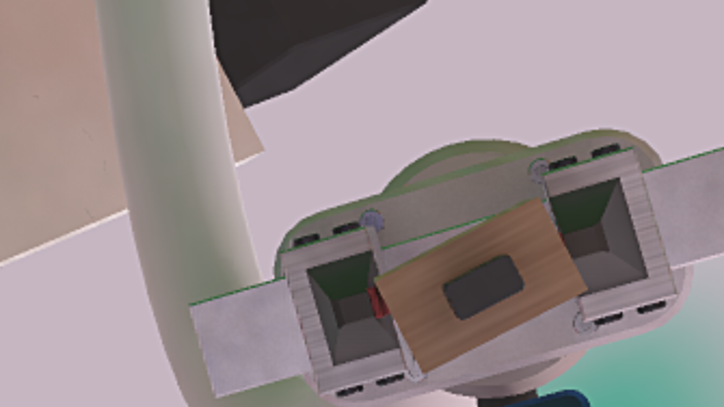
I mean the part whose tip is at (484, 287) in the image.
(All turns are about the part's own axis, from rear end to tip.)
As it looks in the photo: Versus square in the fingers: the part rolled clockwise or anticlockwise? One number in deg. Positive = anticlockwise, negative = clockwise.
11.3
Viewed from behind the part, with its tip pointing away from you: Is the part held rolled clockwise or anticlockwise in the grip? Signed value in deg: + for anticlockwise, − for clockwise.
-11.3
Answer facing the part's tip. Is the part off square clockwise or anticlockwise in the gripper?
anticlockwise
